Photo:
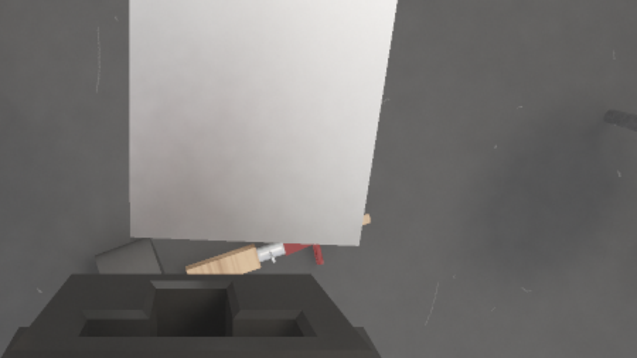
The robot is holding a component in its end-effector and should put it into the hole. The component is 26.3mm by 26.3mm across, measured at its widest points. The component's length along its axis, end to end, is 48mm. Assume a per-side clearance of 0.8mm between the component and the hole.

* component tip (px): x=237, y=217
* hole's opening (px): x=191, y=304
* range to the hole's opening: 9.2 cm
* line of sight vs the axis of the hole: 75°
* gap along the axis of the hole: 12 mm
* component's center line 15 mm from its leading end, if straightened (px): x=240, y=92
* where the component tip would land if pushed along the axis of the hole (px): x=234, y=304
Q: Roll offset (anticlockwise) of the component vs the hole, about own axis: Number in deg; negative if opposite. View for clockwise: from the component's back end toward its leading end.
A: 0
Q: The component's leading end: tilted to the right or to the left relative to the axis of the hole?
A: left
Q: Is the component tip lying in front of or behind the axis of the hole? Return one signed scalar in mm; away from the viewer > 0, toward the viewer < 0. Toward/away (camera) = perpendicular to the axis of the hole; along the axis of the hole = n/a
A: 0
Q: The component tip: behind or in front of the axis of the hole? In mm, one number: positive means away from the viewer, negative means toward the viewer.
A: 0
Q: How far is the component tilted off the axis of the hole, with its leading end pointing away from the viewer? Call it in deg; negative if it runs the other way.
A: +5
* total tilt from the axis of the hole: 5°
